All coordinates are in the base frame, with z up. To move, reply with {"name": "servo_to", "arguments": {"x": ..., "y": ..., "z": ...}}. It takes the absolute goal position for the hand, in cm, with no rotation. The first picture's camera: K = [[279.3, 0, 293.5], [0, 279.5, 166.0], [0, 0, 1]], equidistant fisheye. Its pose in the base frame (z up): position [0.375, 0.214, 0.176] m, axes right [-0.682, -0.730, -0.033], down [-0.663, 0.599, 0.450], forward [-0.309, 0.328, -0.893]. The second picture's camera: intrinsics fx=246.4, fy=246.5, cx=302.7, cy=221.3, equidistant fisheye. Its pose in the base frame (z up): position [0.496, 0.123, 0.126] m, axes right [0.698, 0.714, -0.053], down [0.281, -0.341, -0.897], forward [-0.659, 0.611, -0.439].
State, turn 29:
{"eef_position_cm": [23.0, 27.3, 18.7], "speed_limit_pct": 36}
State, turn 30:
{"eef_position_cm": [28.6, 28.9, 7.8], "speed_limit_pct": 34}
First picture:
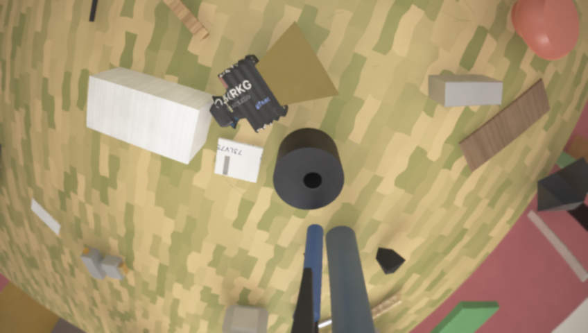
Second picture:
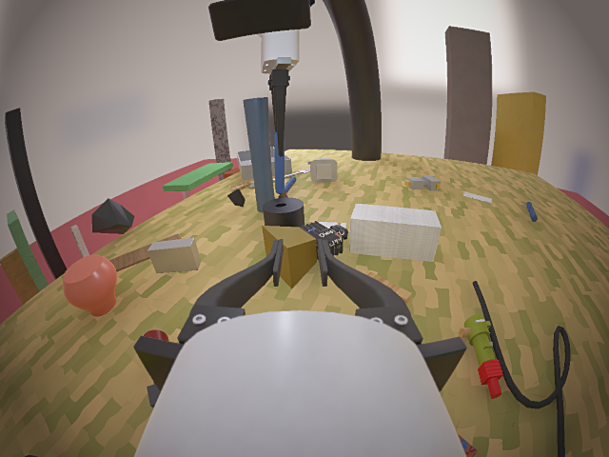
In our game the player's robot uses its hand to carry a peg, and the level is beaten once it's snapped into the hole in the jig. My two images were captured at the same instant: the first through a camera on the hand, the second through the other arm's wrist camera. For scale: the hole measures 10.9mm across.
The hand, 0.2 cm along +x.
{"name": "servo_to", "arguments": {"x": 28.8, "y": 28.9, "z": 7.8}}
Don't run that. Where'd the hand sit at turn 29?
[23.0, 27.3, 18.7]
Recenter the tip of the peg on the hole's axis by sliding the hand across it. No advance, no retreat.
{"name": "servo_to", "arguments": {"x": 31.4, "y": 26.7, "z": 7.8}}
